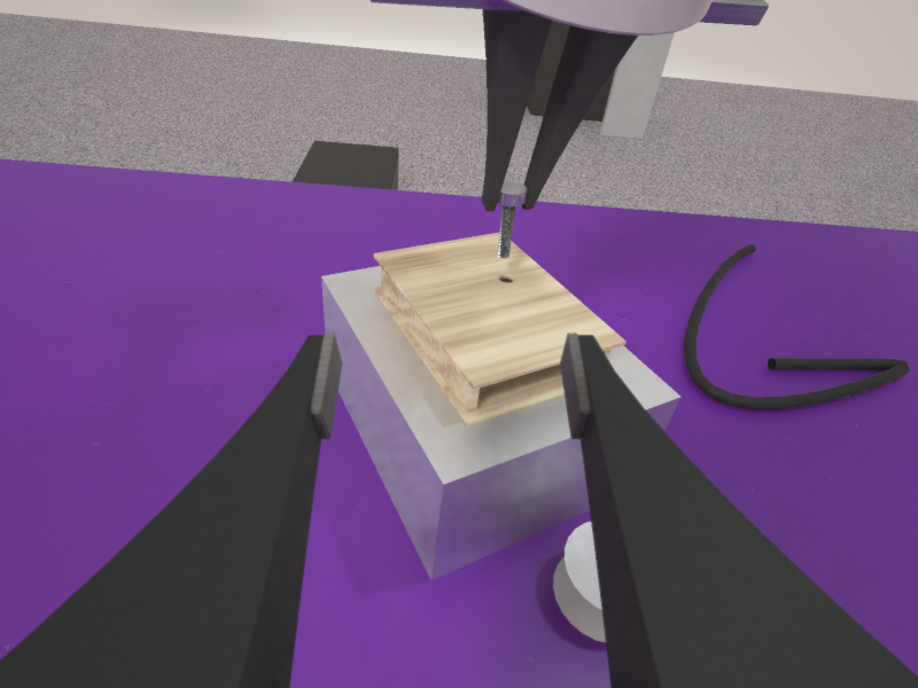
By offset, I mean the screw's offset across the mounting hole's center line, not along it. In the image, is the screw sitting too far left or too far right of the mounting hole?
Left
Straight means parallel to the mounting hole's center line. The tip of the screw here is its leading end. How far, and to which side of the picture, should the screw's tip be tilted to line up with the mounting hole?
3° to the left
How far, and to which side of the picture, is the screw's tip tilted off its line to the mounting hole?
3° to the right
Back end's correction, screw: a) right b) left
a
